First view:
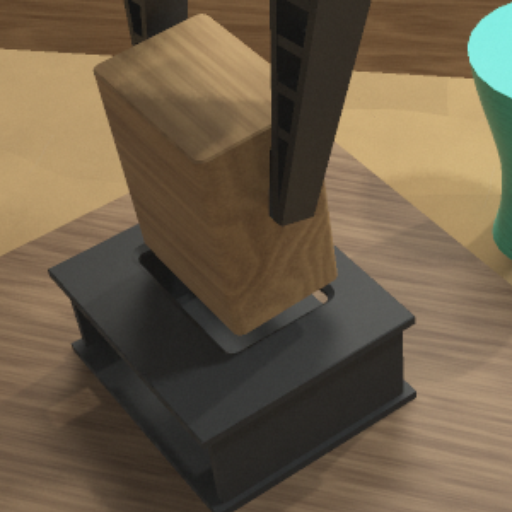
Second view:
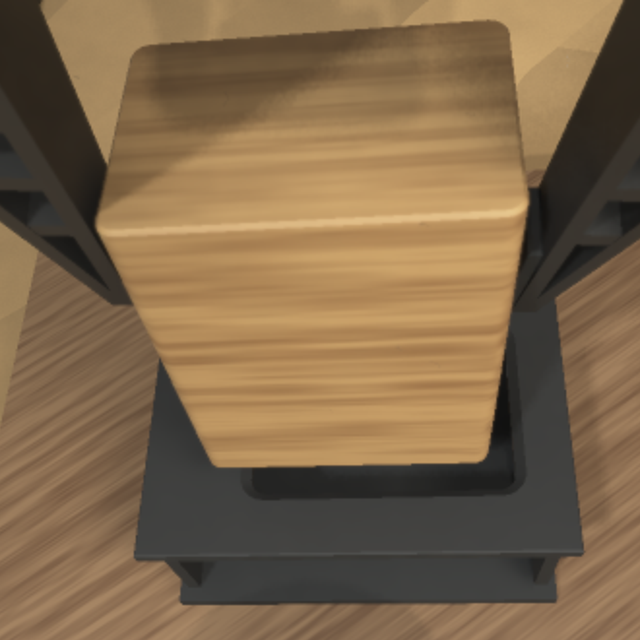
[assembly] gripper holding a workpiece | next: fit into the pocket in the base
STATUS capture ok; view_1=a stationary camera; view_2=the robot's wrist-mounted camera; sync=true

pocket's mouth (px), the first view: (231, 273)
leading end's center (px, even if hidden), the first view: (239, 258)
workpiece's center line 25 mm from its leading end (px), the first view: (225, 196)
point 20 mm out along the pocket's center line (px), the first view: (223, 225)
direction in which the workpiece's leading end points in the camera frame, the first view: [0.08, 0.62, 0.78]
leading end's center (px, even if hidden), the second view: (348, 386)
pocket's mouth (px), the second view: (380, 407)
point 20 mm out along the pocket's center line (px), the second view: (375, 357)
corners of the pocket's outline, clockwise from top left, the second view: (259, 338), (504, 329), (517, 486), (249, 491)
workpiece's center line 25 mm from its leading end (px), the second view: (337, 307)
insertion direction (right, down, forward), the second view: [0.11, 0.42, 0.90]
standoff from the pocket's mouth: 10.4 mm
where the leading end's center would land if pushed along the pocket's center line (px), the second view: (352, 410)
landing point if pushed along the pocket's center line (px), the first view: (243, 283)

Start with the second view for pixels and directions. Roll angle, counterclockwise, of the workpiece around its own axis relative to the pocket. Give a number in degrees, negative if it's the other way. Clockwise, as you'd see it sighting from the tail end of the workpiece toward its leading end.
0

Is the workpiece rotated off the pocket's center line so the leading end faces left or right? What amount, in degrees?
1° left

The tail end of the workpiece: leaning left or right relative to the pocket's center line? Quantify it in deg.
1° right

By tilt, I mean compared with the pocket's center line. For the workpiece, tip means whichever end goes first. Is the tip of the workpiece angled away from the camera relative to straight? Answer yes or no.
no

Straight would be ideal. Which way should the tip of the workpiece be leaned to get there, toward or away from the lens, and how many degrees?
Away from the lens, 3°

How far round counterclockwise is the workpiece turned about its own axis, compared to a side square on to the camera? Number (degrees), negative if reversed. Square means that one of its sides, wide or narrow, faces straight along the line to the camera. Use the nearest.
-8
